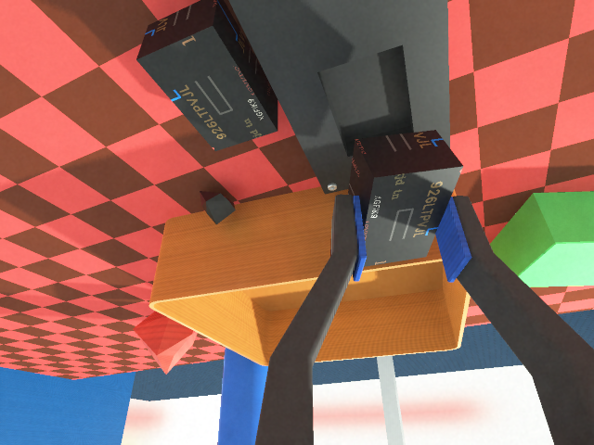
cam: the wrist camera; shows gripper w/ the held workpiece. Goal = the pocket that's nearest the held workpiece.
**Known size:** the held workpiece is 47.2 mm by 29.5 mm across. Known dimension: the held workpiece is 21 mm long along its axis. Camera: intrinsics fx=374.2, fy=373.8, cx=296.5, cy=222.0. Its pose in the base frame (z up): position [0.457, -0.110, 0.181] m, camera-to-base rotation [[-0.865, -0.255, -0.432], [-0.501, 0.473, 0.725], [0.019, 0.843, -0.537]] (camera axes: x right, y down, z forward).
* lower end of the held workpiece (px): (384, 185)
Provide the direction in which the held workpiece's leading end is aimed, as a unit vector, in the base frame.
[0.06, 0.23, -0.97]
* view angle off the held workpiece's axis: 48 degrees
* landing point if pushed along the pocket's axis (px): (374, 133)
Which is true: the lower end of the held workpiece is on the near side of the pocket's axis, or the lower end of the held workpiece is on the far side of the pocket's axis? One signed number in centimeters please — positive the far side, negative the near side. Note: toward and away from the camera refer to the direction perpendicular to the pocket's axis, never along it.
1.36
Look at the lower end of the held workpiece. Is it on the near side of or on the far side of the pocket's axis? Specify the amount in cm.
1.36 cm to the far side
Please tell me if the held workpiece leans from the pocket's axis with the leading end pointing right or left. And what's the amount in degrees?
12 degrees left
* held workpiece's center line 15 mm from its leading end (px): (398, 212)
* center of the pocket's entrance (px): (371, 109)
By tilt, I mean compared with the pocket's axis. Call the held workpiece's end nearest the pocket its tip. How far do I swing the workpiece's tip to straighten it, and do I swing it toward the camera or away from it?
7°, toward the camera
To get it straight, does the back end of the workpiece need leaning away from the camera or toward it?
Away from the camera
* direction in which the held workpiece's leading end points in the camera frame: [-0.18, -0.72, 0.66]
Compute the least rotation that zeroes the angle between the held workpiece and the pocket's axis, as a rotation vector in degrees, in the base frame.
[-13, 3, 0]
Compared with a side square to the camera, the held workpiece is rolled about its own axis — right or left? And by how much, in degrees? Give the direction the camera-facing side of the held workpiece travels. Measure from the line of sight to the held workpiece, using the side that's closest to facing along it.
28 degrees right
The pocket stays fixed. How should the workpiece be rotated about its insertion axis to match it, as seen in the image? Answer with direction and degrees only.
counterclockwise 20 degrees
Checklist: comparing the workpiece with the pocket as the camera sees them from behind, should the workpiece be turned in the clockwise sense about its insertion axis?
No
